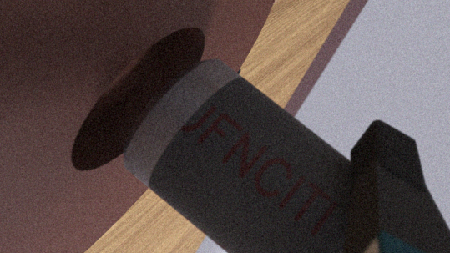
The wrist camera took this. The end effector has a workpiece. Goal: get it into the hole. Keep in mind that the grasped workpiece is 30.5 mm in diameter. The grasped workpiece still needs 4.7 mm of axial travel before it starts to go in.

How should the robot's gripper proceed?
Shift the workpiece 3.0 mm toward the viewer. Then push it straight in.
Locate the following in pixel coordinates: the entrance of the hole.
x=144, y=98
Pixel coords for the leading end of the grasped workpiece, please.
x=169, y=108
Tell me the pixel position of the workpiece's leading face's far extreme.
x=181, y=118
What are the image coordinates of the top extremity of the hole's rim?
x=203, y=32
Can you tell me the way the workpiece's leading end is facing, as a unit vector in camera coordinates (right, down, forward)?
[-0.79, -0.60, 0.12]
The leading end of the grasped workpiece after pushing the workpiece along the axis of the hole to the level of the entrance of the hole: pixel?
x=153, y=95
